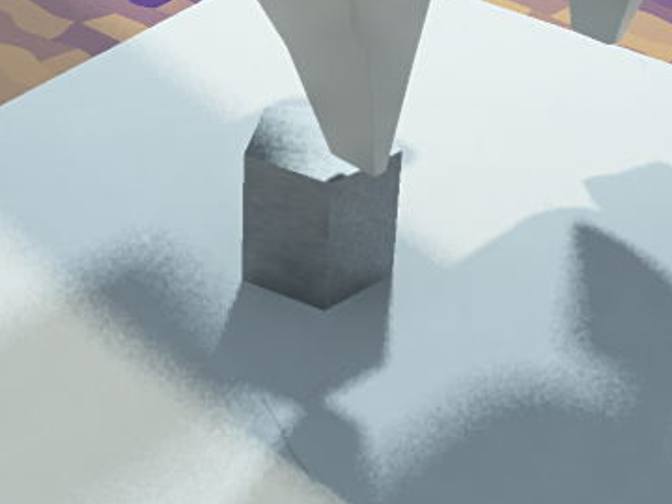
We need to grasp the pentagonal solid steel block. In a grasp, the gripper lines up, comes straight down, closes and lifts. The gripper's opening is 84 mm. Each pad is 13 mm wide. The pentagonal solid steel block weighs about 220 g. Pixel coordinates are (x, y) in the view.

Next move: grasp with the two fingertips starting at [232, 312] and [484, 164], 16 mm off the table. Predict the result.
It's held firmly, and lifts cleanly.
